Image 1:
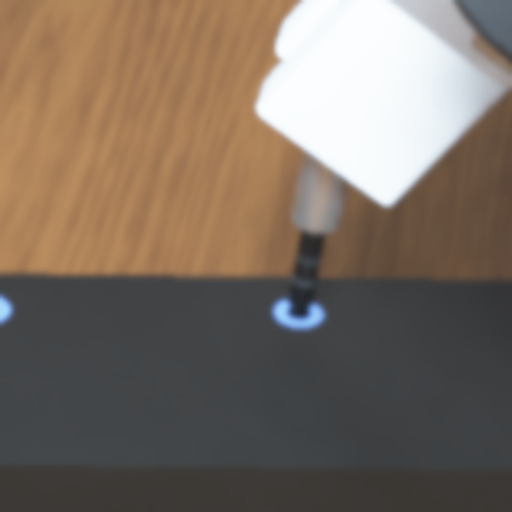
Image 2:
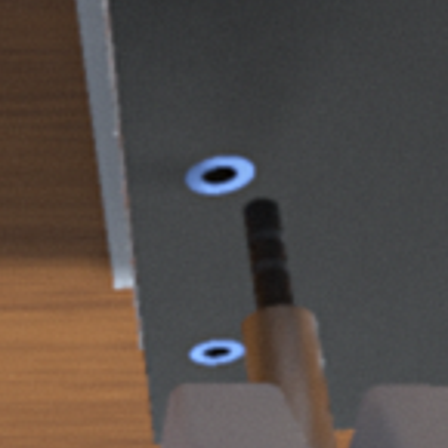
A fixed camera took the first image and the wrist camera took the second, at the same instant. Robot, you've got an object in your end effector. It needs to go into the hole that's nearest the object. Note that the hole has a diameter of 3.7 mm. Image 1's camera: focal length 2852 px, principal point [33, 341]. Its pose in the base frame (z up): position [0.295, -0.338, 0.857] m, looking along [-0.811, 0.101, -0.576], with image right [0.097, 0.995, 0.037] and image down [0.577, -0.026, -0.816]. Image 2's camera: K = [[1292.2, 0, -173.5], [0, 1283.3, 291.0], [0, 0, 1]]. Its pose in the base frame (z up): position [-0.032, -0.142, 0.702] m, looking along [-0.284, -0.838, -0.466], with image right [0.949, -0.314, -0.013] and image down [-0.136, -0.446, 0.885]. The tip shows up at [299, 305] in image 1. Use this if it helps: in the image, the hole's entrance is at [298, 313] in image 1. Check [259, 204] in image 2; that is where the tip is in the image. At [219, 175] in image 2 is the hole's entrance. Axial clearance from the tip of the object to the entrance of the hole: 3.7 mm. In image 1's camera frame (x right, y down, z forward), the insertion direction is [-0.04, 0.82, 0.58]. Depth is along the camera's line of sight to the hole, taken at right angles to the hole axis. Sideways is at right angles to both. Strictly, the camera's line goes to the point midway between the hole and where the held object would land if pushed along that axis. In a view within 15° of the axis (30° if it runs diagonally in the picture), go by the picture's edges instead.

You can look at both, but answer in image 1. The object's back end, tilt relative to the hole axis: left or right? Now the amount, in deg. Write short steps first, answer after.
Tip at [299, 305]
20 mm back along its center line: [322, 182]
If it were straight, that would be at [312, 183]
The difference has a component of 9.7 px right
At about 7.41 px/mm, that's 9.7 / 7.41 = 1.3 mm
Its back end leans asin(1.3 / 20) = 4° that way, so its tip points left
Answer: 4 degrees right

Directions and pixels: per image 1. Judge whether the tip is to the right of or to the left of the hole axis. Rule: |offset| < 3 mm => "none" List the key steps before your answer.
Tip at [299, 305], hole at [298, 313]
Gap along the axis ≈ 3.7 mm
Pushed straight in, it lands at [296, 327]
Its miss has a component of 0.2 px left
Scale that way ≈ 7.14 px/mm
Offset = 0.2 / 7.14 = 0.0 mm
Answer: none

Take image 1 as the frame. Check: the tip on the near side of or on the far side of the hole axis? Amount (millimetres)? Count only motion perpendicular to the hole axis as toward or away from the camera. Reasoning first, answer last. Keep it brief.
Image 1: tip at [299, 305], hole at [298, 313]
Image 2: tip at [259, 204], hole at [219, 175]
Let g be the gap along the axis, d the offset away from image 1's camera, and s the offset to the right in image 1
s ≈ 0.0 mm
In image 1 it looks 1.1 mm out along the axis: 0.83 g + 0.56 d = 1.1
In image 2 it looks 3.4 mm across the axis (right is positive): -0.97 d + 0.25 s = 3.4
Solving: g = 3.7 mm, d = -3.5 mm
Answer: 3.5 mm to the near side
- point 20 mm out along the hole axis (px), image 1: [311, 193]
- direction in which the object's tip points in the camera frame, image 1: [-0.11, 0.83, 0.55]
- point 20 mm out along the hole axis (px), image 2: [246, 350]
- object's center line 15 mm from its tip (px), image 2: [279, 332]
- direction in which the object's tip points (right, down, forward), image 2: [0.05, -0.85, 0.52]
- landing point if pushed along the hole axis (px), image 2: [254, 174]
